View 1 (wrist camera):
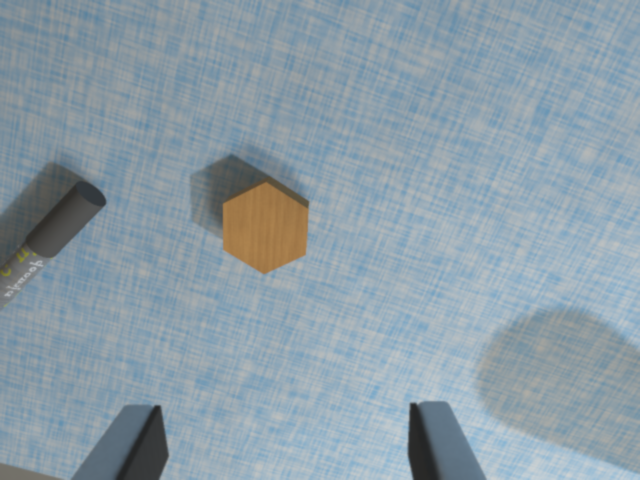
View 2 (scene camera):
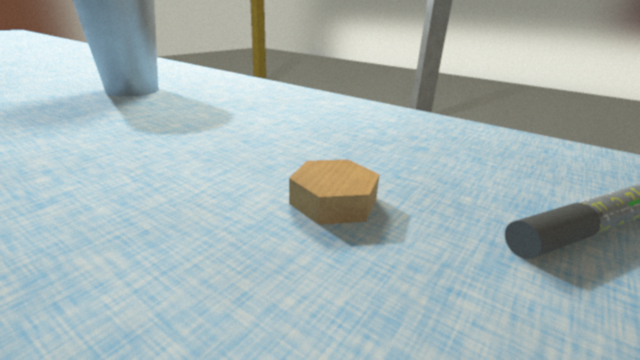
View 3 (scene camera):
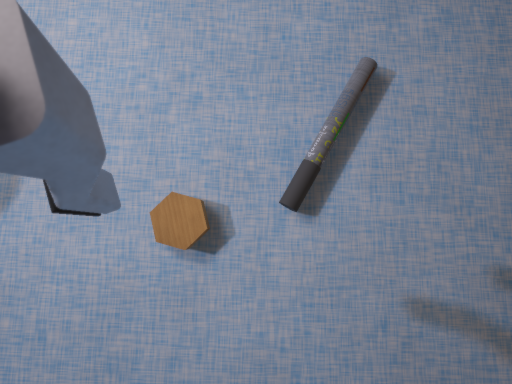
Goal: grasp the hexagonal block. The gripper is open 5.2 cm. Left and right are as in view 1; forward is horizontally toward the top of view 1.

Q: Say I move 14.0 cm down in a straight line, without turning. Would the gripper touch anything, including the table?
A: Yes
